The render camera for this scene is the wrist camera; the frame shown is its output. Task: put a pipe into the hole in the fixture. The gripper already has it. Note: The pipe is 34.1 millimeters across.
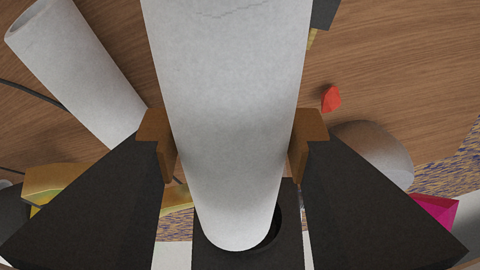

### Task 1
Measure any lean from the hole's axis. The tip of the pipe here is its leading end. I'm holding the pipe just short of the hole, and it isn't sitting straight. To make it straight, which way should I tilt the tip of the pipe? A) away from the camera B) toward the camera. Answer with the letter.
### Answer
A

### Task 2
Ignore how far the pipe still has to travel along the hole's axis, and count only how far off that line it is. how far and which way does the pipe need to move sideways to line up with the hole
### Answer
6.0 mm right

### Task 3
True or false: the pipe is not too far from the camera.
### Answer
True

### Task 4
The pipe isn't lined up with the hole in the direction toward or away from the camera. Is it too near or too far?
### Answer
Too near

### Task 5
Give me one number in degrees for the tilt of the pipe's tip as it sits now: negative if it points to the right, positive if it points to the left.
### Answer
-2°
